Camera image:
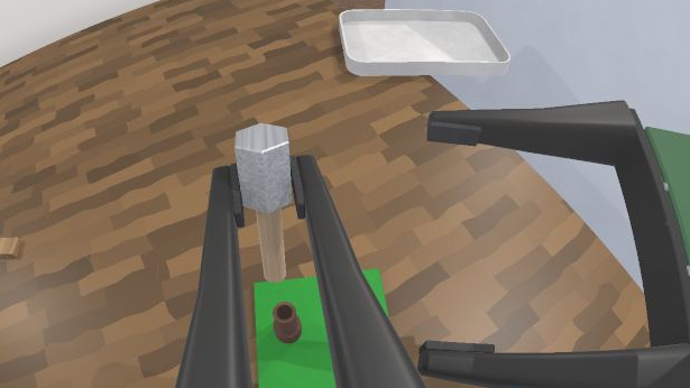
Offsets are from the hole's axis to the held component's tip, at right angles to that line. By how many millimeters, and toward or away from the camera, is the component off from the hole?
9.0 mm toward the camera.
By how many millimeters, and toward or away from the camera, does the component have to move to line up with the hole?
9.0 mm away from the camera.
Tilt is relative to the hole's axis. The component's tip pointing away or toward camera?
toward
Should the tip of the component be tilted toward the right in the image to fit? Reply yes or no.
yes
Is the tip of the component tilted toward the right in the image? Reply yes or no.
no
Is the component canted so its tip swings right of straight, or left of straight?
Left
